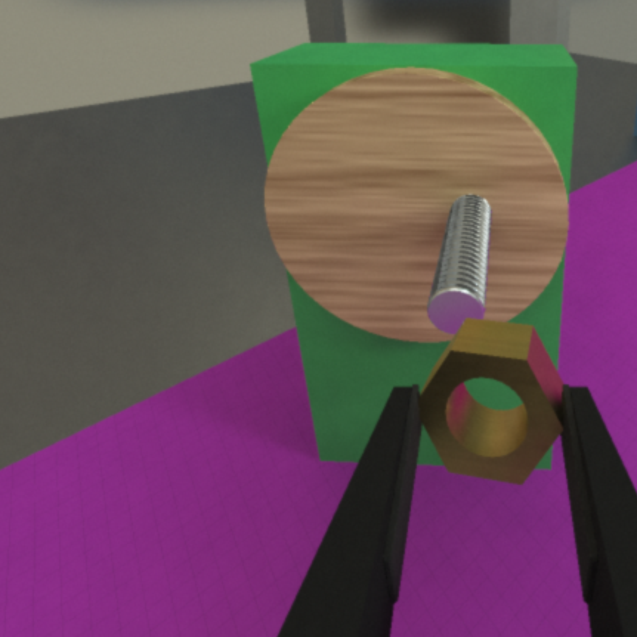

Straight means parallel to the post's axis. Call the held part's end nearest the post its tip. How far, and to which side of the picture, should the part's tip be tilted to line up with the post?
9.3° to the left
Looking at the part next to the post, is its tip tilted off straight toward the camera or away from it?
Its tip is tilted off away from the camera.
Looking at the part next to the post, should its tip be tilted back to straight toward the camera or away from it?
Its tip should be tilted back toward the camera.
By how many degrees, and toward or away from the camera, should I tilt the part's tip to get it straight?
13.8 degrees, toward the camera.
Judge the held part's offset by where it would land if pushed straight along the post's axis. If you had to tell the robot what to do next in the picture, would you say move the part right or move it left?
I'd say move it left.
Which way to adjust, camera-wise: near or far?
Far.
